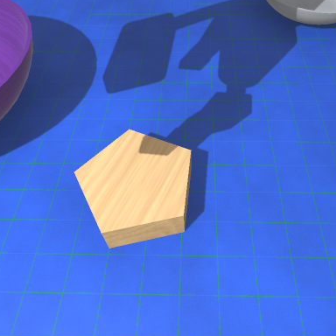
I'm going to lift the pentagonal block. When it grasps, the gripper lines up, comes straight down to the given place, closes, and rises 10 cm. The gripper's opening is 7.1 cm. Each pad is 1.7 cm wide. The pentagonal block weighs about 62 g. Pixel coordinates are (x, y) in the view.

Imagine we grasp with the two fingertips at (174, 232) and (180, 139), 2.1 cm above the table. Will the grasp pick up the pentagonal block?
Yes.
